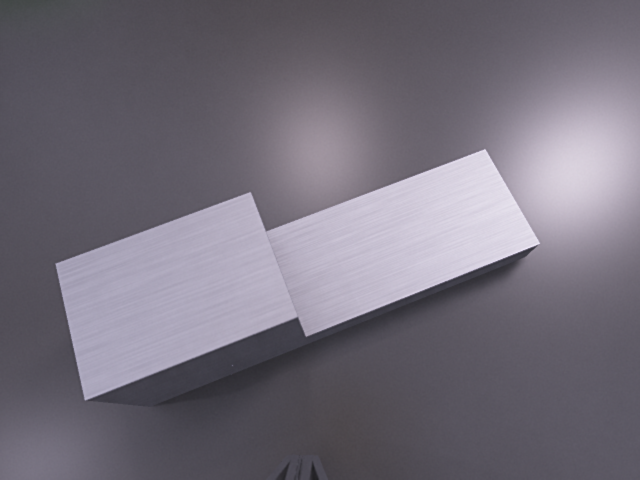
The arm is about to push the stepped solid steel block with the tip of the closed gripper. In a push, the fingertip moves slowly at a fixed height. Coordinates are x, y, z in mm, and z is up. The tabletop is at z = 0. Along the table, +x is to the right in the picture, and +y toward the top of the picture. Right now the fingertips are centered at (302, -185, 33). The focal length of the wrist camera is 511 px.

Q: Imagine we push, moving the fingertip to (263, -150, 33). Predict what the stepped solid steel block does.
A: It slides, and turns clockwise by about 15° (seen from above).
